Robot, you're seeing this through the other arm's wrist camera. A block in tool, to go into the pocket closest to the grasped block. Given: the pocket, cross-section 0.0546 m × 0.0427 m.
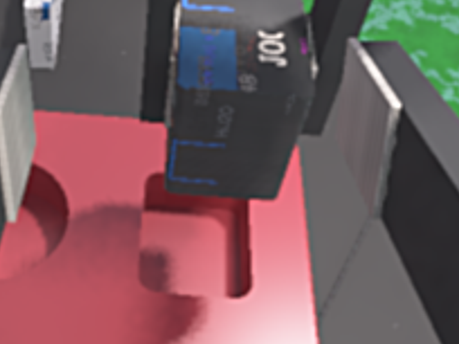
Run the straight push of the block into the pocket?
Yes. It's lined up and straight, so push it straight in.
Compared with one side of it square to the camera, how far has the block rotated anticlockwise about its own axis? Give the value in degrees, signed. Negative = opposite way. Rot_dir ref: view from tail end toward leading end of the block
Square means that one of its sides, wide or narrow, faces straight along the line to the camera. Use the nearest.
10
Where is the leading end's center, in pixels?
x=220, y=138
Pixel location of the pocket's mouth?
x=195, y=231
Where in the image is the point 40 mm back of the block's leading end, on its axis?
x=238, y=49
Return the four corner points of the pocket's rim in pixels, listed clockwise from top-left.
x=145, y=170, x=248, y=178, x=253, y=300, x=136, y=290
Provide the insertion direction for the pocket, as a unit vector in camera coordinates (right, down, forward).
[-0.02, 0.64, 0.77]
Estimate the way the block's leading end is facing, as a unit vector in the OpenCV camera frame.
[-0.02, 0.65, 0.76]
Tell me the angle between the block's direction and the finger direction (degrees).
0°
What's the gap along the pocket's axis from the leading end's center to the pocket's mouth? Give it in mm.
58.8 mm
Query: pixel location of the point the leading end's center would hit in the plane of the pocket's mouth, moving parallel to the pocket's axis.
x=199, y=232
